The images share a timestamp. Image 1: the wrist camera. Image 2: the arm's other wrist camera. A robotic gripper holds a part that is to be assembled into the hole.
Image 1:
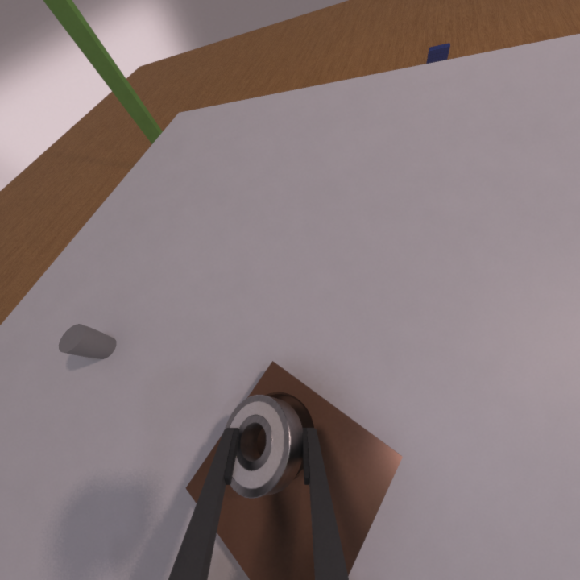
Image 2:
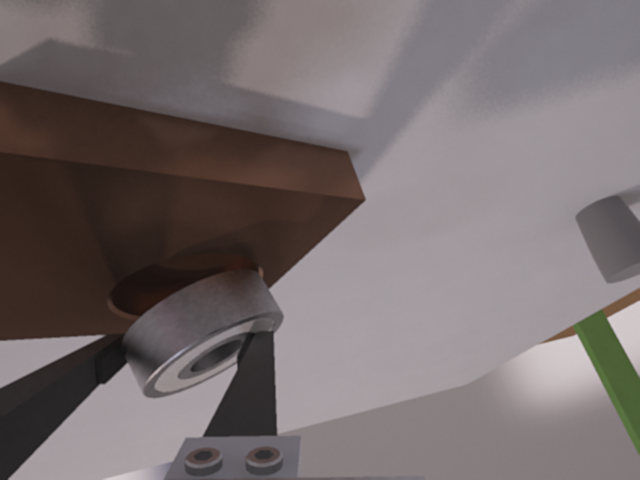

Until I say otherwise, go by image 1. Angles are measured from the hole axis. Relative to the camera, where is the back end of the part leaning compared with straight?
Away from the camera
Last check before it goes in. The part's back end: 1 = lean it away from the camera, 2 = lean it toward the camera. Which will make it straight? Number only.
2
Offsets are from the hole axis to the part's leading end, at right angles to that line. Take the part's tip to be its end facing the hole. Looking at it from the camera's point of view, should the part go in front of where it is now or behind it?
front
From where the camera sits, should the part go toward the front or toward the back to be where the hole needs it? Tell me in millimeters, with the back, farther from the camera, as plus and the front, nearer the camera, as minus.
-1.4 mm
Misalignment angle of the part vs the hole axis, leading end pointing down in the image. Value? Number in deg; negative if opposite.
+6
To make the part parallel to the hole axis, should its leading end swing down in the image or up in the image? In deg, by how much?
Up, 6°
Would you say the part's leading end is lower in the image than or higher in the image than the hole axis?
Lower
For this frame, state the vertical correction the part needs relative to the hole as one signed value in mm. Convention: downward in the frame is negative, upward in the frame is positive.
+2.8 mm
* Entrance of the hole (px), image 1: (276, 434)
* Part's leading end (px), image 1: (269, 441)
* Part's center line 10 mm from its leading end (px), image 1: (257, 441)
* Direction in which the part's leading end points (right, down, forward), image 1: [0.51, 0.48, 0.71]
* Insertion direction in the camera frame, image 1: [0.26, 0.48, 0.84]
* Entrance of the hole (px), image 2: (188, 290)
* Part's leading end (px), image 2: (195, 314)
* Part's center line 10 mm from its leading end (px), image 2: (211, 345)
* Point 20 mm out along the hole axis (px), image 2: (201, 357)
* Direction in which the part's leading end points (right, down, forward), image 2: [-0.53, -0.79, 0.33]
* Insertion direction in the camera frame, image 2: [-0.28, -0.86, 0.43]
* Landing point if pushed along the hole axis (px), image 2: (189, 286)
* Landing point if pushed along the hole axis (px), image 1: (274, 440)
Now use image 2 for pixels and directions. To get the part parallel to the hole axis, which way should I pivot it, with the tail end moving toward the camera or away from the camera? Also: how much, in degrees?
Toward, 1°
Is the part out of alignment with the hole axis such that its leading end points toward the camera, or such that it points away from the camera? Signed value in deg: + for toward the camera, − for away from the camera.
+1
